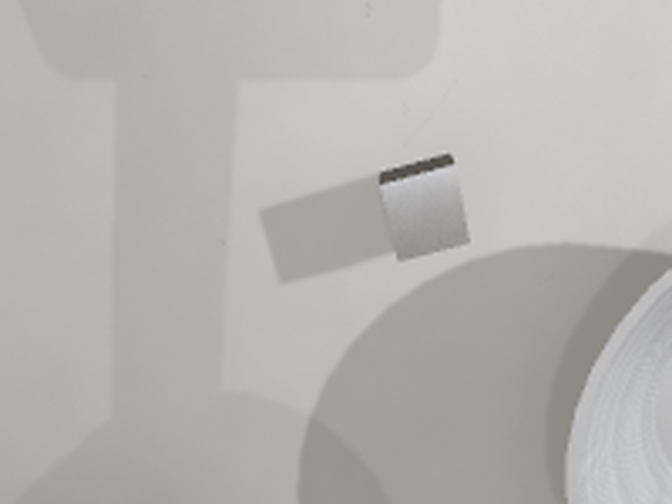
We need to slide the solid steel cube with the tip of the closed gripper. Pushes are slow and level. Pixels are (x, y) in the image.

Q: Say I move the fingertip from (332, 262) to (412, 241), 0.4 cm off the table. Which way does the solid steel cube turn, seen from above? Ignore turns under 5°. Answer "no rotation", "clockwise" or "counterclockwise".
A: counterclockwise
